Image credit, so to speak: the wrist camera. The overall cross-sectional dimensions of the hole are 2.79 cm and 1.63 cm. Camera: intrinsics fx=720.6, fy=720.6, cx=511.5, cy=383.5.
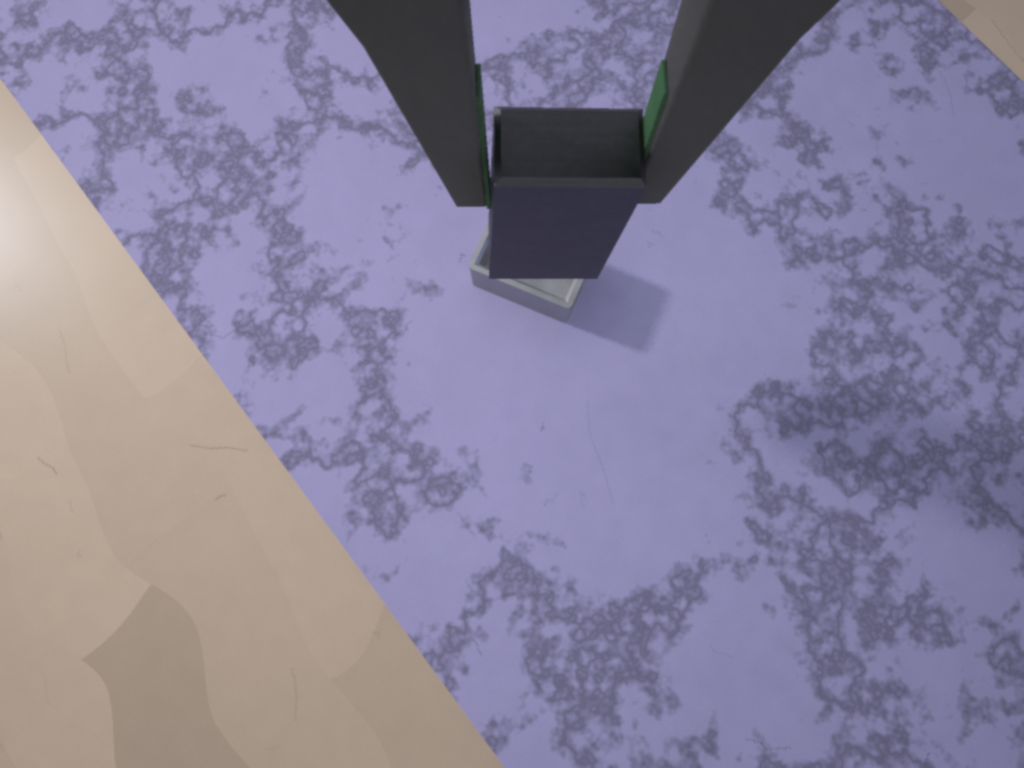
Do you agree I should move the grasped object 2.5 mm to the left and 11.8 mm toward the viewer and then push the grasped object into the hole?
No. That move goes the wrong way. Tilt the grasped object's top 3 deg to the left, pivoting on its tip. Roll it 24 deg clockwise, as seen from its top. Move the grasped object 2.5 mm to the left and 11.8 mm away from the viewer. Then guide it straight in.
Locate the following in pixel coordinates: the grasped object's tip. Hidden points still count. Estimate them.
[542, 251]
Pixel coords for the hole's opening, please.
[532, 256]
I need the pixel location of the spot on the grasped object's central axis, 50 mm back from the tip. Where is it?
[567, 154]
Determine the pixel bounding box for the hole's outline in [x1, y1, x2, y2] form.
[478, 215, 586, 298]
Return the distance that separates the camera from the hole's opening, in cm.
21.7 cm
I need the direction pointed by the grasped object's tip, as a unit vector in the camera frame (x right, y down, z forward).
[-0.05, 0.16, 0.99]
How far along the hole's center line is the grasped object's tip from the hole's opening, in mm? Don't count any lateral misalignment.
34.4 mm
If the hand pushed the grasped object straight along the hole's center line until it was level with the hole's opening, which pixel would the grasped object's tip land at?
[538, 294]
